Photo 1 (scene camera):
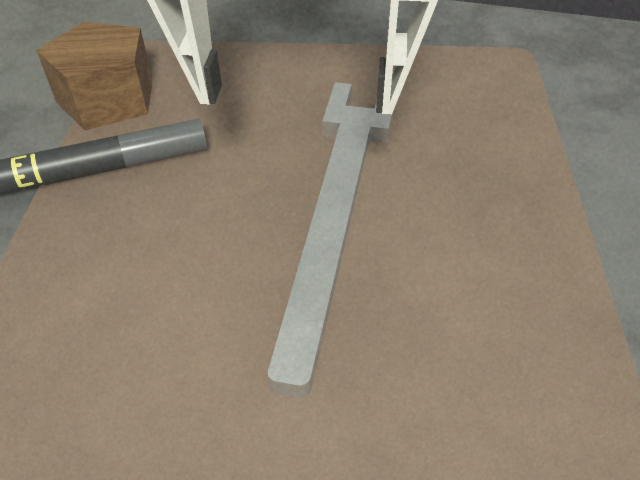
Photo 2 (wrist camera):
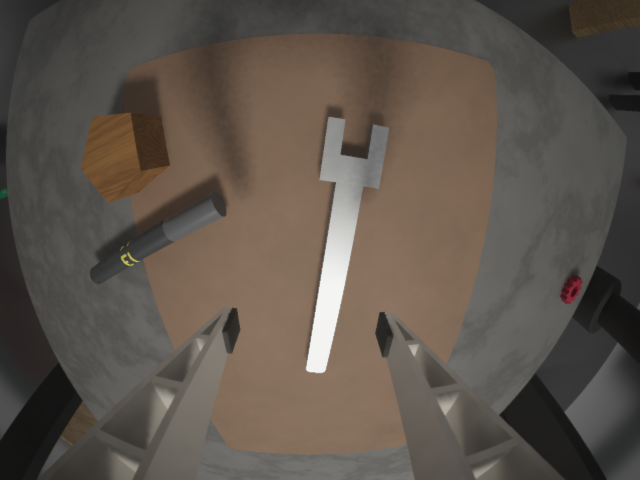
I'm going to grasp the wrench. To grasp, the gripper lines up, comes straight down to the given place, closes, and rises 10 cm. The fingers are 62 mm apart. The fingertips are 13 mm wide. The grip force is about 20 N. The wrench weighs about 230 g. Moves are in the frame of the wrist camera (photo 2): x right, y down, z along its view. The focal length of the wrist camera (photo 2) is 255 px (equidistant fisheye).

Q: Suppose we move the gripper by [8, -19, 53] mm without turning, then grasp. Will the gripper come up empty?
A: No

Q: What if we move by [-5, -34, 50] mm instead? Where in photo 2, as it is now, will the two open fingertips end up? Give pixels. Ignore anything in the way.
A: [253, 241] and [352, 245]

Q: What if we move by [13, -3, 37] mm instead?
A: [280, 296] and [385, 298]
